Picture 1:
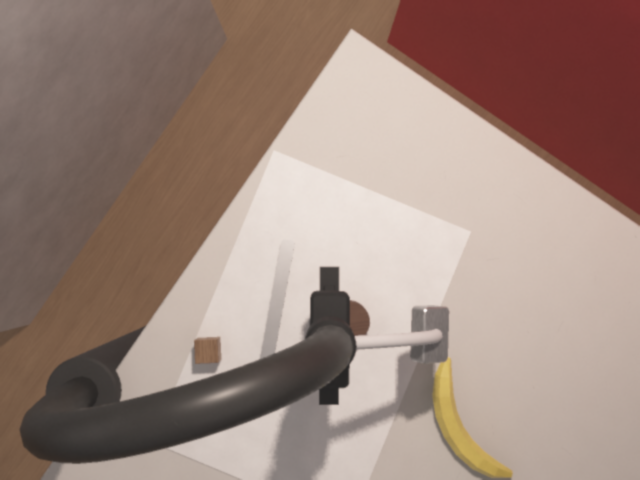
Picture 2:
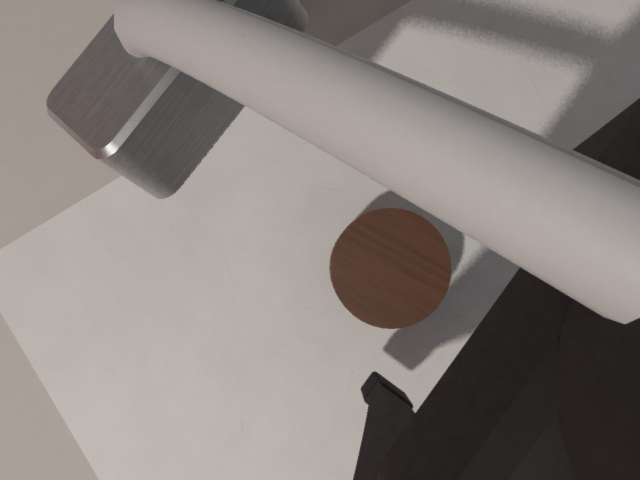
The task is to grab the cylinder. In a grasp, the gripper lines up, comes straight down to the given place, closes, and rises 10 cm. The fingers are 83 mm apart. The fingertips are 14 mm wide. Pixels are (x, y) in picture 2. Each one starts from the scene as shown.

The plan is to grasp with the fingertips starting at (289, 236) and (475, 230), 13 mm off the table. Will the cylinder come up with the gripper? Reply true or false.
true

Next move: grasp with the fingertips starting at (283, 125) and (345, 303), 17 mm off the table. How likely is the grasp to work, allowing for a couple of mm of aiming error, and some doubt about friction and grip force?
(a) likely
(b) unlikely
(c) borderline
b

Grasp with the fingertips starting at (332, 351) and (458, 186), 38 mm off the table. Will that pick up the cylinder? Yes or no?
No

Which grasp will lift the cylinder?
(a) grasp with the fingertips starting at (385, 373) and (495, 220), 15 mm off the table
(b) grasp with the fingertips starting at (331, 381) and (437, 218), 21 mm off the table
(b)

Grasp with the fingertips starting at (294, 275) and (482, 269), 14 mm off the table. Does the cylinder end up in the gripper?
Yes

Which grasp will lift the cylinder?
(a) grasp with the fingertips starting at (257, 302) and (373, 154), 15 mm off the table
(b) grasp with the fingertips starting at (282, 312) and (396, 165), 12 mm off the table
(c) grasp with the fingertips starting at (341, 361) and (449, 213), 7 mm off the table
(c)

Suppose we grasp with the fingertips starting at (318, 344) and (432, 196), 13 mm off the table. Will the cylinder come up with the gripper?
Yes.

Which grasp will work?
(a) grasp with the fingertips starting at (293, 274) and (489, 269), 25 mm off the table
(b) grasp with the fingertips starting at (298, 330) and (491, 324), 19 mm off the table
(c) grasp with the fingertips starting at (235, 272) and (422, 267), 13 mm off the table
(a)
